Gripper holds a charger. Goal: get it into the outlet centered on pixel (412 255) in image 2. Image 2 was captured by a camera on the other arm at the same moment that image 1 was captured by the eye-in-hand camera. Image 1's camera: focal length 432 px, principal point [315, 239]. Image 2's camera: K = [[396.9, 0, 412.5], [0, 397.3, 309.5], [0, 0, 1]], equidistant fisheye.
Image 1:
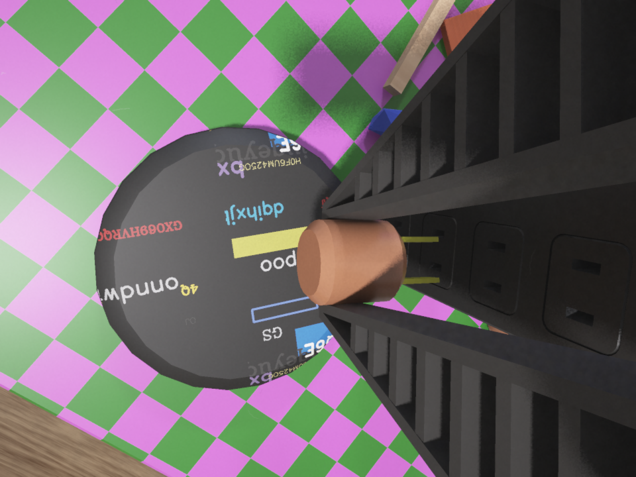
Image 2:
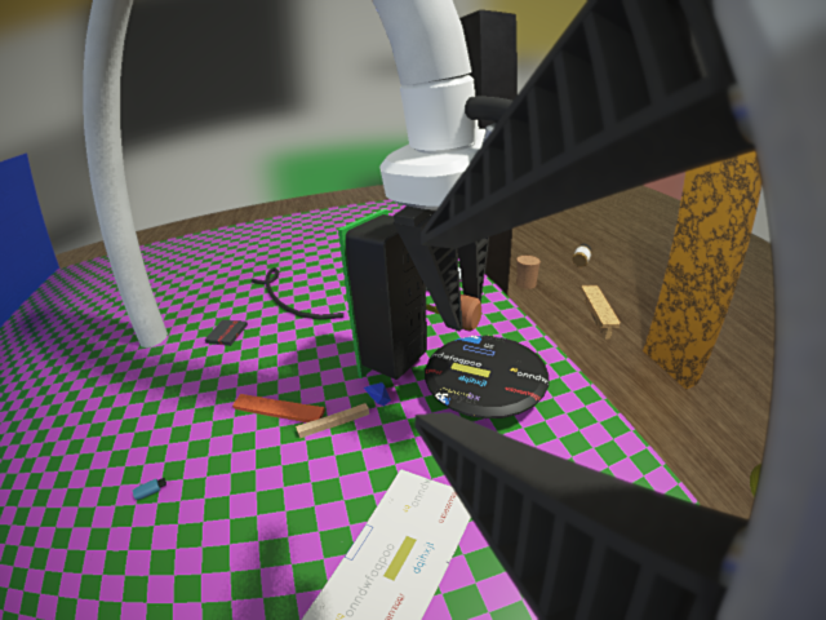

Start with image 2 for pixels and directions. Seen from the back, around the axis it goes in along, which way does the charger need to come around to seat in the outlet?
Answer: Clockwise
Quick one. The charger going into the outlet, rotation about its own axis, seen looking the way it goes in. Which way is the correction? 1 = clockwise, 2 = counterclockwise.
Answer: 1
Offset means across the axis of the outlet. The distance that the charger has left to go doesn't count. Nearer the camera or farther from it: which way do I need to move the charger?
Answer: Nearer the camera.
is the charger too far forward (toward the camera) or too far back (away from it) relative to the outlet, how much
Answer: too far back, 19 mm
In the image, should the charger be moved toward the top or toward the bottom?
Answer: Top
